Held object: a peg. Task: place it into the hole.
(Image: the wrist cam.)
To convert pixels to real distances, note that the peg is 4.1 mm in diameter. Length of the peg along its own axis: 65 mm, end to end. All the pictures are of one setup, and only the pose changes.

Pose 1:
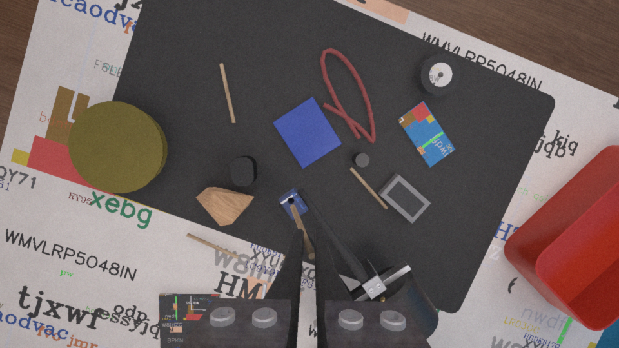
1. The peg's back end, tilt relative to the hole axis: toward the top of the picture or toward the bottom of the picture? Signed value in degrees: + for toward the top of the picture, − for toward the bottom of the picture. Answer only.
-15
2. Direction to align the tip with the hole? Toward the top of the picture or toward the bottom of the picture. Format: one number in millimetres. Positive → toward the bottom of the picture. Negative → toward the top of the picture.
-1.2

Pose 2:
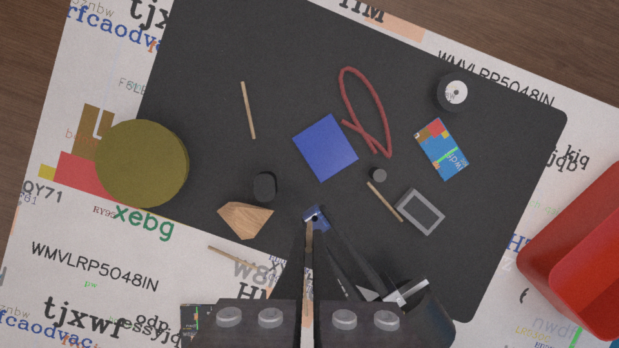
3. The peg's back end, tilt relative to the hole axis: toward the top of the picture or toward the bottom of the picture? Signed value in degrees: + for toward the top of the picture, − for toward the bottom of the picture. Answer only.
0
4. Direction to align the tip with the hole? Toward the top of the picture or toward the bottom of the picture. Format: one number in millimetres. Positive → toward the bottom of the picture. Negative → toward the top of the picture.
2.9

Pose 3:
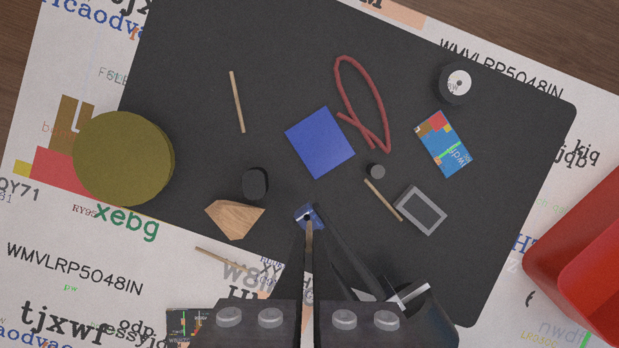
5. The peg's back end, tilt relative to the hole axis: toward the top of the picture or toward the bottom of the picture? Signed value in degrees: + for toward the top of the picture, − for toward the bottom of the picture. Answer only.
0
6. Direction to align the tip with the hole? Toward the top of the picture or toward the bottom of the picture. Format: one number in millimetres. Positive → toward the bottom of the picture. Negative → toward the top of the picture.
-1.9

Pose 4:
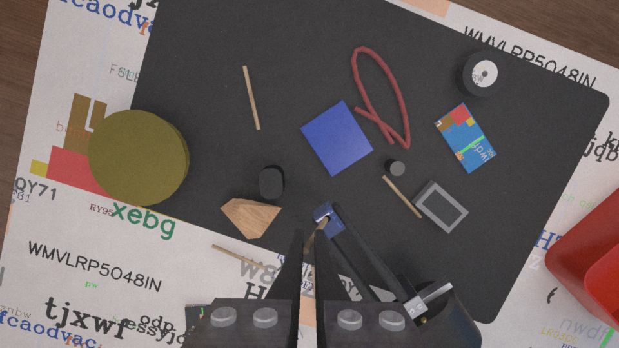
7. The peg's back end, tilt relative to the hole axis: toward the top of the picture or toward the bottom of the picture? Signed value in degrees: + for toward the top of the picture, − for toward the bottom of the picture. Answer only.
-1
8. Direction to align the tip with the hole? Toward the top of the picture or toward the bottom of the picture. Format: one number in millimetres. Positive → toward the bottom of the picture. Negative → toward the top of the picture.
1.4

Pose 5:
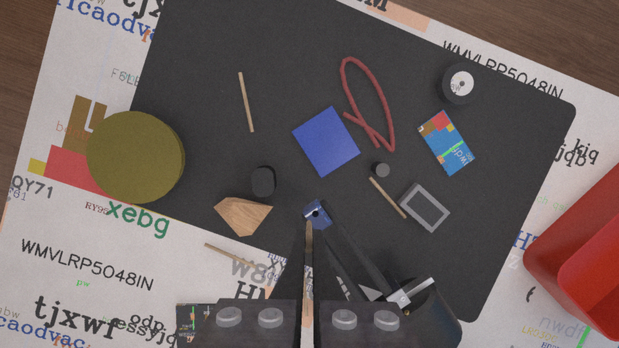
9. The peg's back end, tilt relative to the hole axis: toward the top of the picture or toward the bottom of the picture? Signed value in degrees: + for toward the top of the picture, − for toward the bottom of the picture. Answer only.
0
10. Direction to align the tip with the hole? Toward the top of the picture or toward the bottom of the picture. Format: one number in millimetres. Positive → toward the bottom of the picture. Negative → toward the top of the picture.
-3.2
